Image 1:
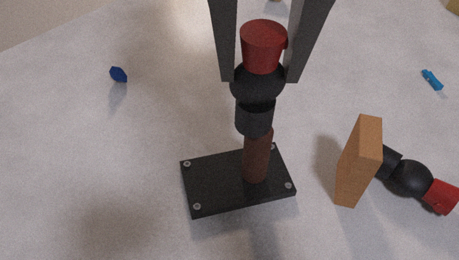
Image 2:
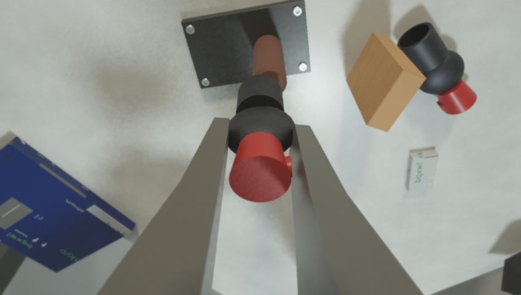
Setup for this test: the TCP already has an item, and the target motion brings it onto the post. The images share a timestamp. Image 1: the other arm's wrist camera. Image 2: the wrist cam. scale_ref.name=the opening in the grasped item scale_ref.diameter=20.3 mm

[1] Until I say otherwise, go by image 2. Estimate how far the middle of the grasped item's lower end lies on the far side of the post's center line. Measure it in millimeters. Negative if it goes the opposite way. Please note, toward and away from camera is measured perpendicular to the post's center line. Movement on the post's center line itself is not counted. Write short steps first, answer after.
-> Image 2: leading end at (260, 95), post at (269, 84)
Image 1: leading end at (253, 123), post at (259, 129)
Let g be the gap along the axis, d the offset away from image 2's camera, and s the offset to the right in image 2
s ≈ -5.5 mm
In image 2 it looks 5.7 mm out along the axis: 0.44 g + 0.9 d + 0.03 s = 5.7
In image 1 it looks 2.9 mm out along the axis: 0.65 g - 0.73 d + 0.21 s = 2.9
Solving: g = 8.8 mm, d = 2.2 mm
Answer: 2.2
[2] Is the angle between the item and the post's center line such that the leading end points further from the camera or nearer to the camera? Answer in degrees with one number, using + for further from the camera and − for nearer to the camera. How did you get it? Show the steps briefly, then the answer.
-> Leading end at (260, 95)
50 mm back along its center line: (260, 149)
If it were straight, that would be at (260, 149)
The difference has a component of 0.0 px further from the camera
At about 1.84 px/mm, that's 0.0 / 1.84 = 0.0 mm
Its back end leans asin(0.0 / 50) = 0° that way
Answer: 0
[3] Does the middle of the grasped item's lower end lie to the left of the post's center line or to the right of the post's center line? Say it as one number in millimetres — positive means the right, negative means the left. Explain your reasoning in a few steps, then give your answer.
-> Leading end at (260, 95), post at (269, 84)
Gap along the axis ≈ 8.7 mm
Pushed straight on, it lands at (260, 87)
Its miss has a component of 9.6 px to the left
Scale that way ≈ 1.75 px/mm
Offset = 9.6 / 1.75 = 5.5 mm
Answer: -5.5
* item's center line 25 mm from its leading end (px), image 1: (256, 96)
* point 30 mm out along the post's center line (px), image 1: (263, 97)
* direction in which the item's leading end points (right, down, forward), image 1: [-0.02, 0.64, 0.77]
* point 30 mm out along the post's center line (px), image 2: (271, 110)
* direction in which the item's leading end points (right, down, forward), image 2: [0.00, -0.60, 0.80]
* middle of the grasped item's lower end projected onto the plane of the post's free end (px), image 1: (252, 132)
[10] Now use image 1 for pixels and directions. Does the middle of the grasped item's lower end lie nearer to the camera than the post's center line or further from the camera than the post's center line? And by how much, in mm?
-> 3.6 mm nearer
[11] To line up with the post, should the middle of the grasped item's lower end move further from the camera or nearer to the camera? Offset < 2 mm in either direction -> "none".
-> further
